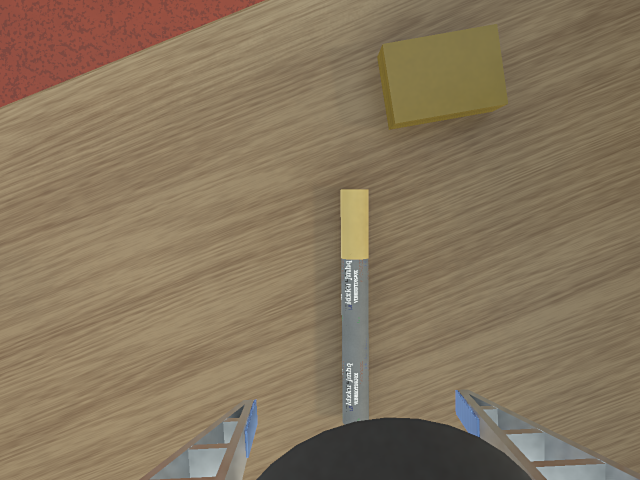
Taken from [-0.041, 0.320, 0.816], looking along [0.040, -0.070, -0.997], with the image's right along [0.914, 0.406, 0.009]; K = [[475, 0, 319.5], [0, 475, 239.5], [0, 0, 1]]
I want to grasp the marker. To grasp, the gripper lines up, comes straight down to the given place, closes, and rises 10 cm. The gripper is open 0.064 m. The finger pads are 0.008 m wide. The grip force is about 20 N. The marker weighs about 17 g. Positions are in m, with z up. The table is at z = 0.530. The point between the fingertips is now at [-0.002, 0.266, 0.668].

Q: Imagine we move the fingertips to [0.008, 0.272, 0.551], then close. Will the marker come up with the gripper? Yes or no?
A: No

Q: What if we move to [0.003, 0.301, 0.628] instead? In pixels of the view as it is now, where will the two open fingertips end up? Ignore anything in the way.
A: [315, 295] and [474, 287]

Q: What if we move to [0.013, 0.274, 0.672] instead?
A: [312, 413] and [515, 403]

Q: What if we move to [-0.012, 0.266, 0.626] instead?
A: [248, 356] and [404, 349]

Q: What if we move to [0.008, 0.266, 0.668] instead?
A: [286, 423] and [484, 414]
